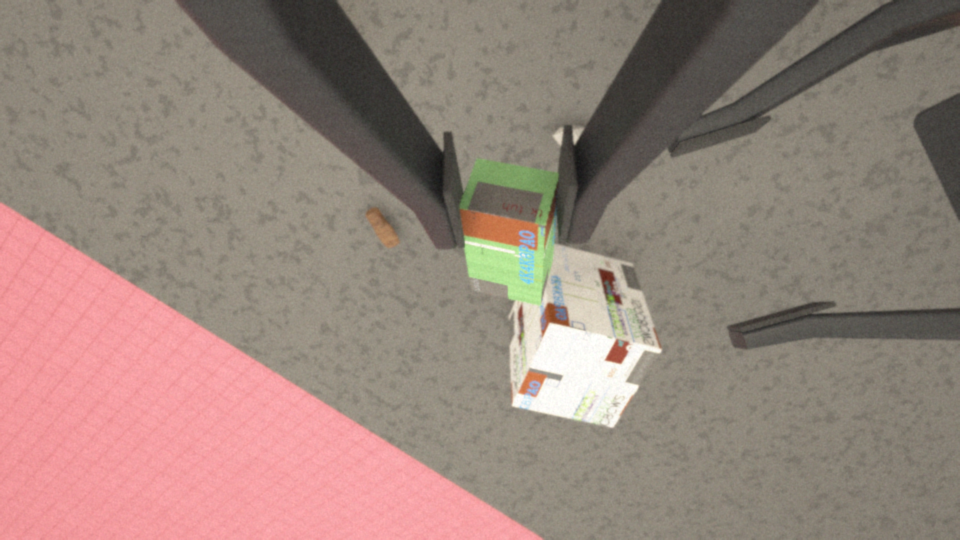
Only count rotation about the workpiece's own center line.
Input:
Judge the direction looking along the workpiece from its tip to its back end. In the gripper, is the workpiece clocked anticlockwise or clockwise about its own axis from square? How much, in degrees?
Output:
anticlockwise, 17 degrees
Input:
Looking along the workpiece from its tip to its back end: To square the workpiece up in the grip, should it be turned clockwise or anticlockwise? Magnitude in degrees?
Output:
clockwise, 17 degrees
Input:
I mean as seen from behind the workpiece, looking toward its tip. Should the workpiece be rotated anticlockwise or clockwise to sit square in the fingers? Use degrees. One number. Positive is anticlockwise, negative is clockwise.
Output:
17
